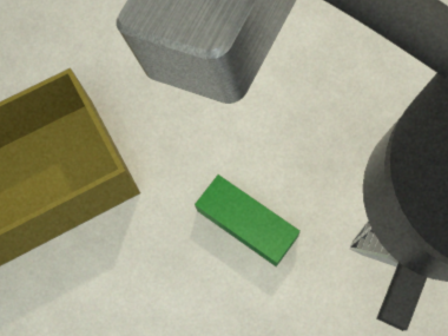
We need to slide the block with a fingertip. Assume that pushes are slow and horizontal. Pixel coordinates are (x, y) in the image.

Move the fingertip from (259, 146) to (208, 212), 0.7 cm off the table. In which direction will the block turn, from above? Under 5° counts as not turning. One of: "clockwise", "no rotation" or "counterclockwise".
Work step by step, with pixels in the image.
In the image, it goes mostly down.
The center of mass is at (247, 220).
The push's line passes left of the center of mass.
Pushing down, left of the center of mass, turns it counterclockwise.
Answer: counterclockwise
